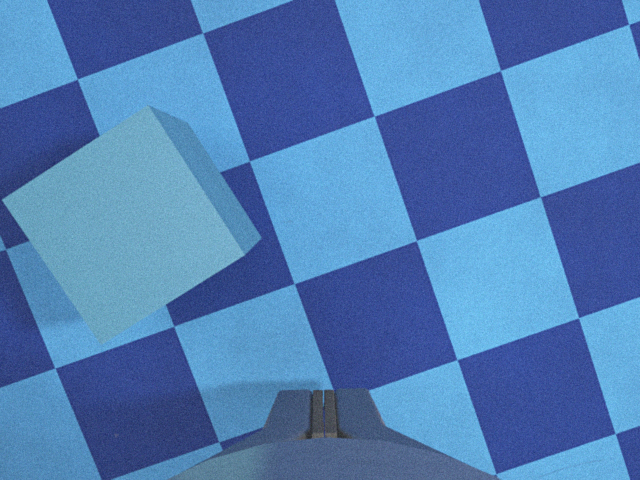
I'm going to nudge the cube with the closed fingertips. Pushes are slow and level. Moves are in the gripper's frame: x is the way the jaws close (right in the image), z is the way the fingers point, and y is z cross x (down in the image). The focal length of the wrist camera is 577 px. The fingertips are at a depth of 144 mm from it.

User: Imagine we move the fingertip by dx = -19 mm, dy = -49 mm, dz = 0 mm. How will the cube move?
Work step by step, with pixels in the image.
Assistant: The push goes from (324, 427) to (241, 230).
In the image, it goes mostly up.
The center of mass is at (149, 221). Projected to the push's height, it's at (154, 220).
The push's line passes right of the center of mass.
Pushing up, right of the center of mass, turns it counterclockwise.
Answer: It slides, and turns counterclockwise by about 30° (seen from above).
